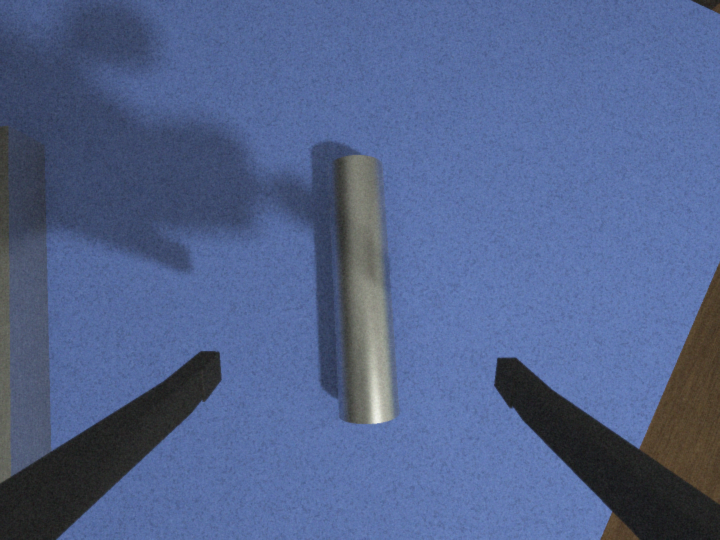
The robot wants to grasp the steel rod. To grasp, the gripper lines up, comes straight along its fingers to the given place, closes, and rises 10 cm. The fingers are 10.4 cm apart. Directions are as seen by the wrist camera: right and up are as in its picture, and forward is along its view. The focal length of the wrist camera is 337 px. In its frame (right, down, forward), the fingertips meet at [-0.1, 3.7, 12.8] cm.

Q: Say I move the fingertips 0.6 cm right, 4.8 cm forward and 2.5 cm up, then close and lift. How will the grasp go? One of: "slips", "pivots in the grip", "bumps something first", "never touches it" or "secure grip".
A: slips
